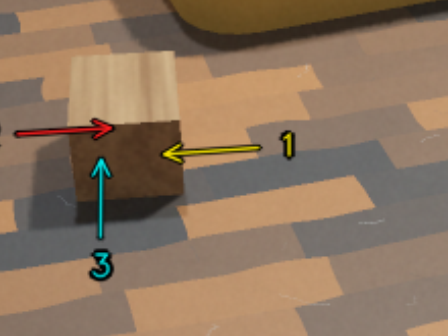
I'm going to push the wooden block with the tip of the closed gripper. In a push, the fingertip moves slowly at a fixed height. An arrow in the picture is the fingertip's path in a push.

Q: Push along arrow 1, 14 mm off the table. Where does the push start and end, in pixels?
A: From [258, 147] to [164, 154]

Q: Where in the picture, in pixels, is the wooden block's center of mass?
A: [126, 124]

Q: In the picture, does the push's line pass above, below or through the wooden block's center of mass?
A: Below it

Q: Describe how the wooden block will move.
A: It slides, and turns clockwise by about 30° (seen from above).
